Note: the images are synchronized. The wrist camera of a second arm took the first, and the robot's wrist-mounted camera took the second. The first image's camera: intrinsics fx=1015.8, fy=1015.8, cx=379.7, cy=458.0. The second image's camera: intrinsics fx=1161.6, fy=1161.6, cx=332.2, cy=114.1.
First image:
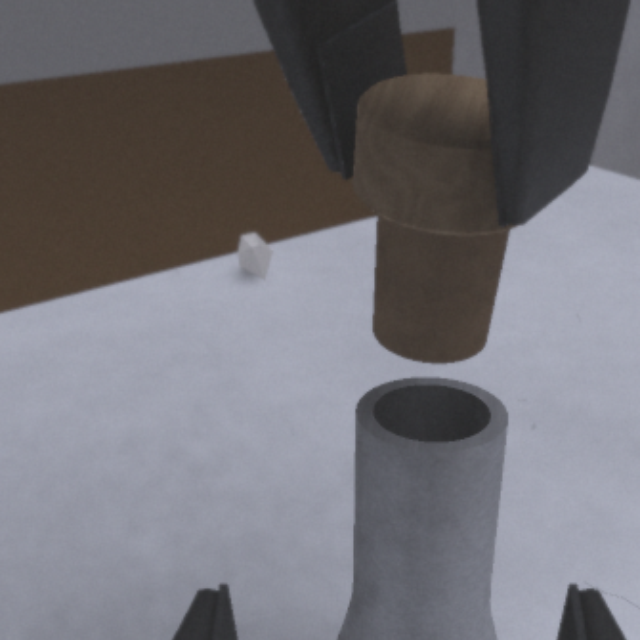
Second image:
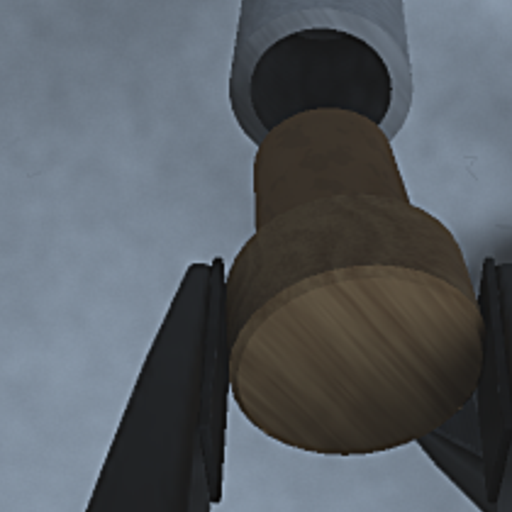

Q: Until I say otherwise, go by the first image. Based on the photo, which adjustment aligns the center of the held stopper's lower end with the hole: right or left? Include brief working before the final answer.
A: Tip at [429, 332], hole at [431, 412]
Gap along the axis ≈ 17.3 mm
Pushed straight in, it lands at [425, 418]
Its miss has a component of 6.4 px left
Scale that way ≈ 5.4 px/mm
Offset = 6.4 / 5.4 = 1.2 mm
So: right

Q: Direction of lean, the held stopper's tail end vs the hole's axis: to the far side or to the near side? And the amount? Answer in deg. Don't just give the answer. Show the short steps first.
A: Tip at [429, 332]
30 mm back along its center line: [450, 168]
If it were straight, that would be at [439, 160]
The difference has a component of 5.6 px to the near side
At about 1.76 px/mm, that's 5.6 / 1.76 = 3.2 mm
Its tail end leans asin(3.2 / 30) = 6° that way, so its tip points to the far side
So: 6 degrees to the near side

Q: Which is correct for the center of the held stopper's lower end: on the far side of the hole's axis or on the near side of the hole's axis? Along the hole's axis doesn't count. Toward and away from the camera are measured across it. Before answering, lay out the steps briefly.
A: The first image: tip at [429, 332], hole at [431, 412]
The second image: tip at [323, 167], hole at [320, 91]
Let g be the gap along the axis, d the offset away from the first image's camera, and s the offset to the right in the first image
s ≈ -1.2 mm
In the first image it looks 14.0 mm out along the axis: 0.87 g + 0.49 d = 14.0
In the second image it looks 10.8 mm out along the axis: 0.5 g - 0.67 d - 0.55 s = 10.8
Solving: g = 17.3 mm, d = -2.2 mm
So: near side
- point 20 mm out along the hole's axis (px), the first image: [437, 312]
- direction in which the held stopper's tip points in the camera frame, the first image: [-0.08, 0.78, 0.62]
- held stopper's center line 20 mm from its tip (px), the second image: [340, 258]
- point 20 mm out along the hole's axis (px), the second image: [319, 162]
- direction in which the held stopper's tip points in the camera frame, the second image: [-0.11, -0.55, 0.83]
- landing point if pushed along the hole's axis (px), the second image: [324, 106]

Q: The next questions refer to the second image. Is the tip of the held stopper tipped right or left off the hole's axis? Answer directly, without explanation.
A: left

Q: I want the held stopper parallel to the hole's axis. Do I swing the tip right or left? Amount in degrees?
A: 7 degrees right
